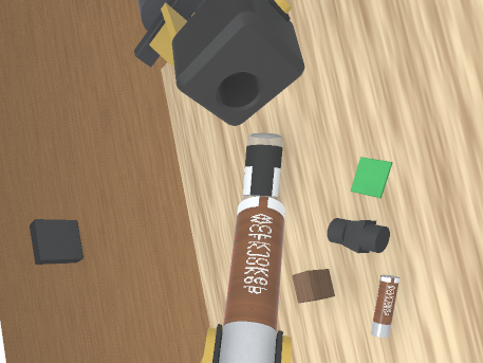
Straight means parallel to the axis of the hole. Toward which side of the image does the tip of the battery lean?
Right
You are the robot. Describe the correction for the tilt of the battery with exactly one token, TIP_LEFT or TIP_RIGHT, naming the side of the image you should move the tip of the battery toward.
TIP_LEFT
